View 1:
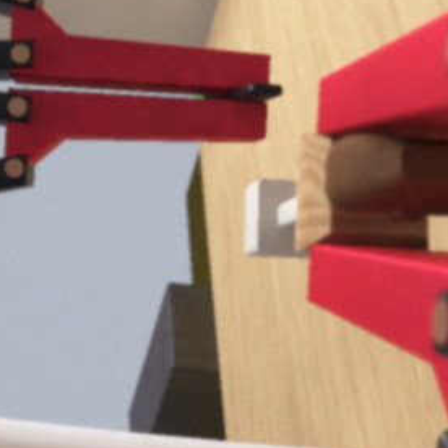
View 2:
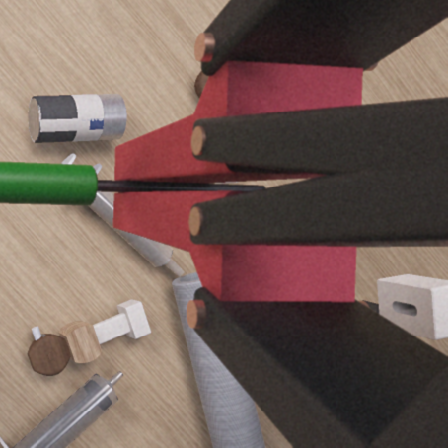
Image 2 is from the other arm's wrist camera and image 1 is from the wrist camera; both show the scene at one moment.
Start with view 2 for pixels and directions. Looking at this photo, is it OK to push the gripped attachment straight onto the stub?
No. Swing the gripped attachment's back end 8° toward the bottom of the picture, pivoting on its leading end. Shift the gripped attachment 31 mm toward the top of the picture and 1 mm further from the camera. Then slide it straight on.
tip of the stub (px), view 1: (267, 89)
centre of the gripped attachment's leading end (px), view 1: (293, 223)
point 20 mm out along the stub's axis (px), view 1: (289, 80)
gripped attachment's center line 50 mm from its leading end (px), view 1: (384, 186)
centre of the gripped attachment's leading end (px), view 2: (404, 308)
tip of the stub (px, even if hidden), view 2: (259, 190)
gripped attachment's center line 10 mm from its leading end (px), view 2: (434, 302)
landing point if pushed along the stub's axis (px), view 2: (263, 311)
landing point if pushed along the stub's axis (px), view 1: (244, 218)
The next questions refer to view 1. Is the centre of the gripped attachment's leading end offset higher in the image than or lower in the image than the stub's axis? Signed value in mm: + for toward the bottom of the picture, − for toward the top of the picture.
30
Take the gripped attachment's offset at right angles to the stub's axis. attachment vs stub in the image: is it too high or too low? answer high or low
low
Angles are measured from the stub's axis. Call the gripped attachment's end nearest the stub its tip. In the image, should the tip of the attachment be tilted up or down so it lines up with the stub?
up
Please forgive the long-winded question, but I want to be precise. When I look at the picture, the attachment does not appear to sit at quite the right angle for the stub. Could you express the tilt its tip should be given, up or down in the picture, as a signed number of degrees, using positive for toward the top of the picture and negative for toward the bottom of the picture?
+8°
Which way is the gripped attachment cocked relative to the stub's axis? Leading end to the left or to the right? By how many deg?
0°
